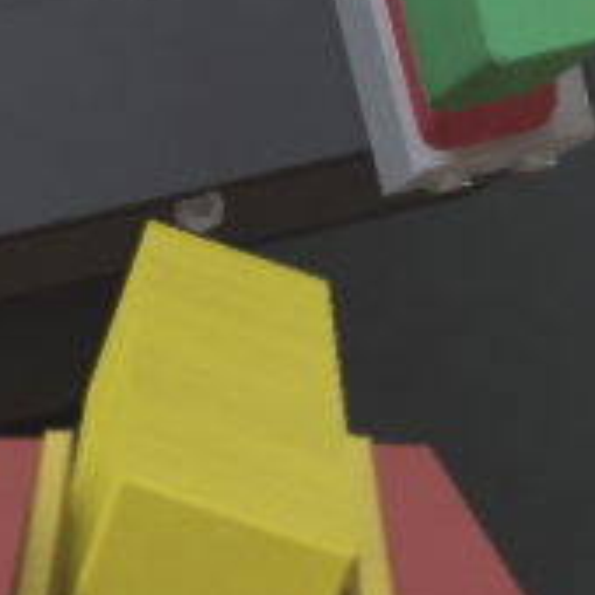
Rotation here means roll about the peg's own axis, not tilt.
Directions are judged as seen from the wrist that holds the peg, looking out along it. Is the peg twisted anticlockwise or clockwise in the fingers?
clockwise
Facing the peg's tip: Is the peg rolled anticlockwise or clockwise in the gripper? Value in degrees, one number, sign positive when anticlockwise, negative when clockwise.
+19
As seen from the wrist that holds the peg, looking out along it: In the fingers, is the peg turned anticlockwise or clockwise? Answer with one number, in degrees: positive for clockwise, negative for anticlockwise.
+19
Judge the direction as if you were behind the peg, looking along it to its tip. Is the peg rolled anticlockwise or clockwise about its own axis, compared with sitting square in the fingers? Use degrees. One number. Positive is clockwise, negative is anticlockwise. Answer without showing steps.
+19
